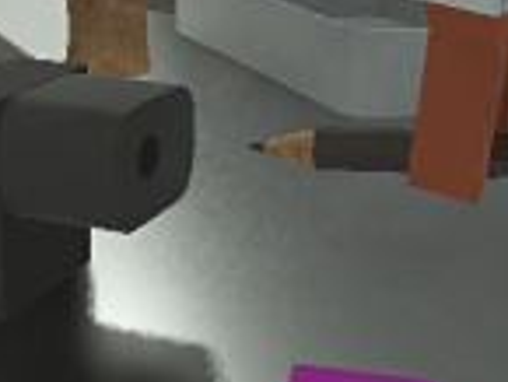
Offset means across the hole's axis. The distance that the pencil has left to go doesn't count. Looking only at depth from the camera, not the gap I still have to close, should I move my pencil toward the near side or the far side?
Toward the far side.
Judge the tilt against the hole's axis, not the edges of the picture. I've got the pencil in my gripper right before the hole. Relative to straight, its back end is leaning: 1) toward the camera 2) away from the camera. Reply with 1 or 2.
2
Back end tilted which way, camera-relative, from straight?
Away from the camera.
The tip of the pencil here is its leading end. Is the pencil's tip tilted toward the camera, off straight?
Yes.
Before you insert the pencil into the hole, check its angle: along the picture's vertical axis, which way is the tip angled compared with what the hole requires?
Down
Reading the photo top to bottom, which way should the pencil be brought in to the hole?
Toward the bottom
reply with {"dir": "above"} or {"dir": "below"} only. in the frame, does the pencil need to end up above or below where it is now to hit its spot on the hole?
{"dir": "below"}
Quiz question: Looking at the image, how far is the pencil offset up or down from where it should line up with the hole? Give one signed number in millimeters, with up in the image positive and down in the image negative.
+6.2 mm
